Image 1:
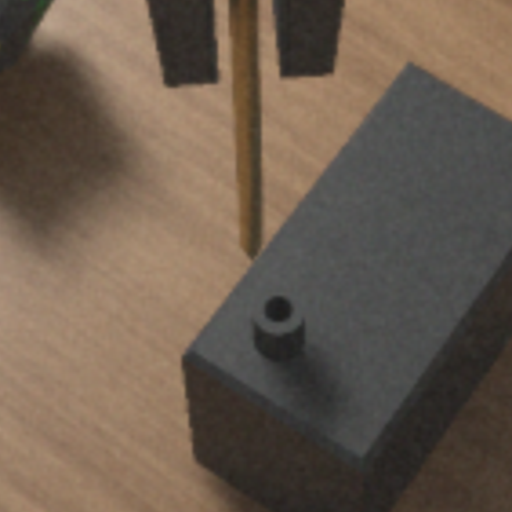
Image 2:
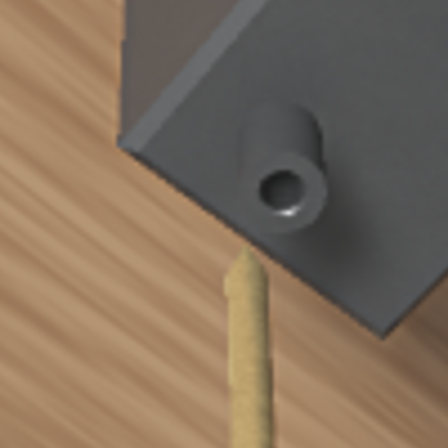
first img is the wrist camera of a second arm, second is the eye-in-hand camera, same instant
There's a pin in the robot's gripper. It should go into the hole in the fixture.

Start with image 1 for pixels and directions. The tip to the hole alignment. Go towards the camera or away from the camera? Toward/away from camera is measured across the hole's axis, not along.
Towards

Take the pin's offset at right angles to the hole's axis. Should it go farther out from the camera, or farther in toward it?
Farther in toward the camera, 1.6 mm.
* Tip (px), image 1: (252, 259)
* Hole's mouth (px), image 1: (278, 309)
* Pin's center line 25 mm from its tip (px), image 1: (249, 162)
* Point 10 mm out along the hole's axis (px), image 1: (278, 276)
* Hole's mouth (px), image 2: (282, 193)
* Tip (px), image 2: (246, 247)
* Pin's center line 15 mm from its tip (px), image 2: (250, 351)
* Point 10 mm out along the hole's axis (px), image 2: (286, 254)
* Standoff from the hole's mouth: 12.1 mm
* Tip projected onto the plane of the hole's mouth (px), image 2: (243, 173)
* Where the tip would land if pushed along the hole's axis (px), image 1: (253, 299)
